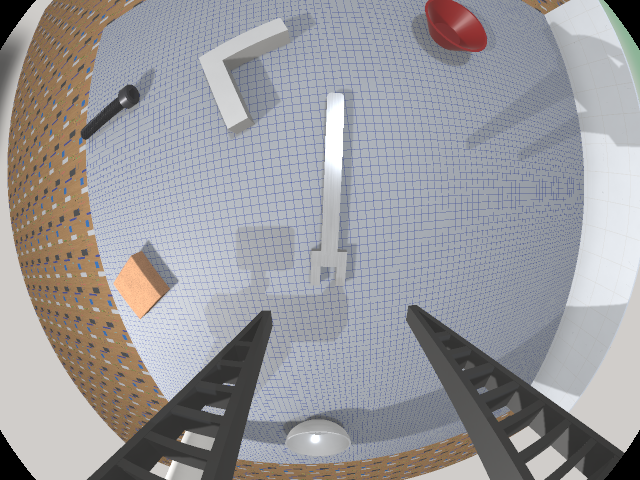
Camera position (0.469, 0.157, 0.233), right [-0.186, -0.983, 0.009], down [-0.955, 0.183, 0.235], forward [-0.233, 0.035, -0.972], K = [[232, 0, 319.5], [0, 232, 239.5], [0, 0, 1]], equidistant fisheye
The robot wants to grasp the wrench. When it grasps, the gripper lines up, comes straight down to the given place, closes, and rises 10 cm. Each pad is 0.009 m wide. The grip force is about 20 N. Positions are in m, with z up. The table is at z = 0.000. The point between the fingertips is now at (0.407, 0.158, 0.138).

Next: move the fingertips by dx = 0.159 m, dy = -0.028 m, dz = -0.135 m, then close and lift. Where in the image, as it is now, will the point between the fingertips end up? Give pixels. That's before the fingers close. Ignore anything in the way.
(327, 89)

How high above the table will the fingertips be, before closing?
0.003 m

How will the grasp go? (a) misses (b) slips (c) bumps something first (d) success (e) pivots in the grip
a

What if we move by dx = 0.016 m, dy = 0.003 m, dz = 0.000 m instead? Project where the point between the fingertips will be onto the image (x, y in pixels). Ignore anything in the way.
(330, 290)

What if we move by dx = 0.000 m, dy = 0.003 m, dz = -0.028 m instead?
(331, 292)

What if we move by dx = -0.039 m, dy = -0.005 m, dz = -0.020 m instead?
(354, 348)

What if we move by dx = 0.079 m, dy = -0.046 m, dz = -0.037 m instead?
(389, 145)
